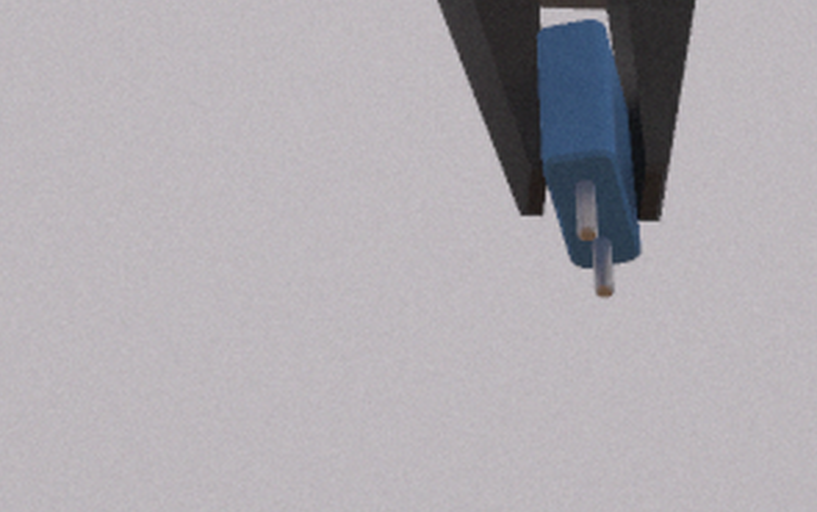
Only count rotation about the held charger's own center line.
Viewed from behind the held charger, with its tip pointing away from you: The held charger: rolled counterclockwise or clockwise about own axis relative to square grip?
Clockwise
